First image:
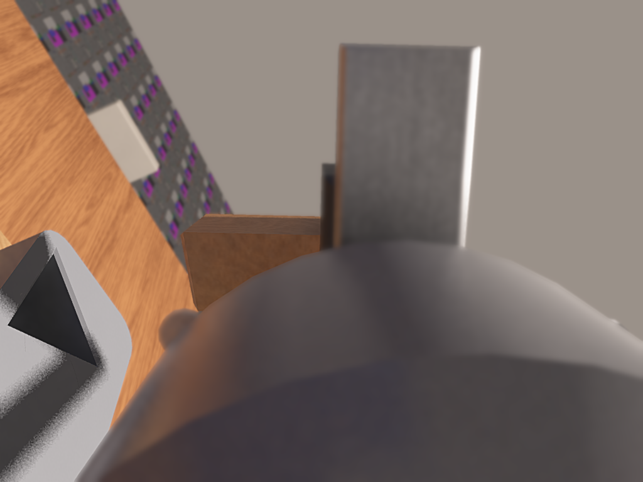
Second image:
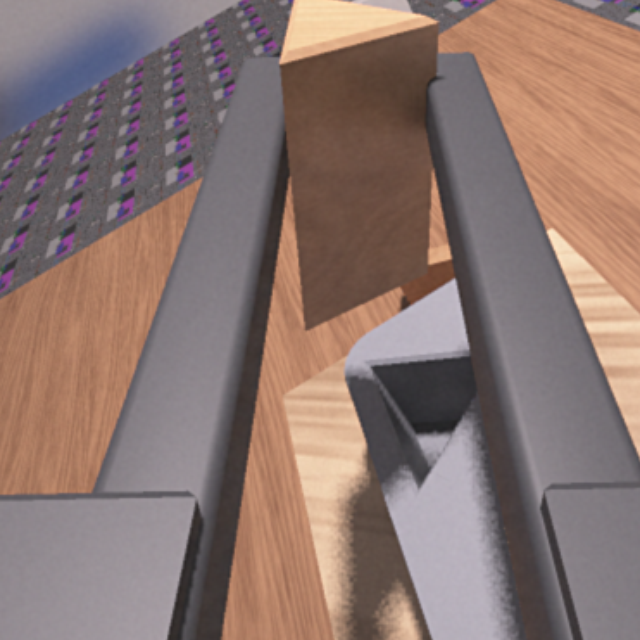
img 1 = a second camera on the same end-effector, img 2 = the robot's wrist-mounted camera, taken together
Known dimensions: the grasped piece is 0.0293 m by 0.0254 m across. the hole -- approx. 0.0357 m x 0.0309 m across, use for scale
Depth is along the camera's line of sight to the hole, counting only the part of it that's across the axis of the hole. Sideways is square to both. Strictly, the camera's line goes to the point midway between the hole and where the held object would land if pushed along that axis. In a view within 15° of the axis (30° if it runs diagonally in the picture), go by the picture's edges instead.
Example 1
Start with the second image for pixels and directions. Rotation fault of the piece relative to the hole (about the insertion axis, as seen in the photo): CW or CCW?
CW
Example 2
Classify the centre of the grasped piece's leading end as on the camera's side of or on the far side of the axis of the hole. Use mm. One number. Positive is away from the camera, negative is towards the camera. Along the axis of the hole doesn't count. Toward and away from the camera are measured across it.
3.0
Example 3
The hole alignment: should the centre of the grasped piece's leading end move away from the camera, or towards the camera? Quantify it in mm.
3.0 mm towards
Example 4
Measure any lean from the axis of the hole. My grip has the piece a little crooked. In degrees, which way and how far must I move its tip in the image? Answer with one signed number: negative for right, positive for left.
-22°
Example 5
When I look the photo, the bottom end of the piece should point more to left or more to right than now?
right
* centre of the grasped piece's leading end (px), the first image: (192, 252)
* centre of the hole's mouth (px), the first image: (58, 312)
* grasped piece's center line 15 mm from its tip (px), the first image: (246, 253)
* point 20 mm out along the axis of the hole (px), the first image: (123, 285)
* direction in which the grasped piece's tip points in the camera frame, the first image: [-1.00, -0.02, 0.00]
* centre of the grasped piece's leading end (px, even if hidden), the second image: (349, 279)
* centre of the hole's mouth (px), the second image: (426, 396)
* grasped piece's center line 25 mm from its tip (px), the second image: (345, 185)
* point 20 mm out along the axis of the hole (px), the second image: (392, 346)
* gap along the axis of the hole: 40.5 mm
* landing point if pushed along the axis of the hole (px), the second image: (421, 386)
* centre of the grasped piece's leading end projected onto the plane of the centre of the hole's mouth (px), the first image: (61, 306)
